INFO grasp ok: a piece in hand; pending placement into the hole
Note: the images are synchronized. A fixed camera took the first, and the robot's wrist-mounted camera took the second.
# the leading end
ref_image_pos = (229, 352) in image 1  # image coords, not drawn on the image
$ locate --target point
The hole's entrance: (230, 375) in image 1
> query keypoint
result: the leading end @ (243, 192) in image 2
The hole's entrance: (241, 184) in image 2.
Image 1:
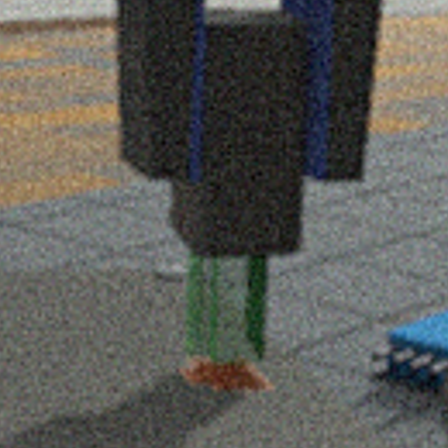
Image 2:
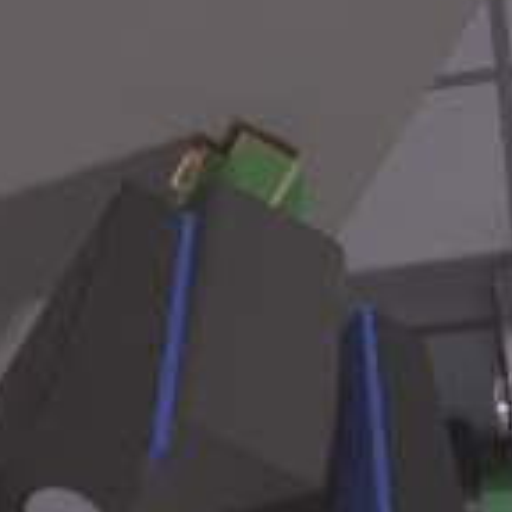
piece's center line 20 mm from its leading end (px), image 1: (235, 203)
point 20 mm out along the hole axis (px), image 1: (240, 226)
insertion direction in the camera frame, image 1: [-0.06, 0.98, 0.17]
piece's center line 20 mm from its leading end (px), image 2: (223, 317)
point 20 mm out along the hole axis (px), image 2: (227, 308)
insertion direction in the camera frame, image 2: [0.03, -0.46, 0.89]
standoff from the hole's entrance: 2.8 mm
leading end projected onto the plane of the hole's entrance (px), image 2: (245, 176)
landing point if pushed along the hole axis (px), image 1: (228, 372)
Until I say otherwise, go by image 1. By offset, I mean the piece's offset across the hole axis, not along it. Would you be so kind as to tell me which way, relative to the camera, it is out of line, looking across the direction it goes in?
Away from the camera
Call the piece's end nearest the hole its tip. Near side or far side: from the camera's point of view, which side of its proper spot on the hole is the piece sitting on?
Far side
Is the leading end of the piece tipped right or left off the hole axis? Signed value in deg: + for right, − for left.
1
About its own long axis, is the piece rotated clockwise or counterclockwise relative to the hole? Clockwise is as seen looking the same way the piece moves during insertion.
clockwise
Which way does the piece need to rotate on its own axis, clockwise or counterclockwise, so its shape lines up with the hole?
counterclockwise
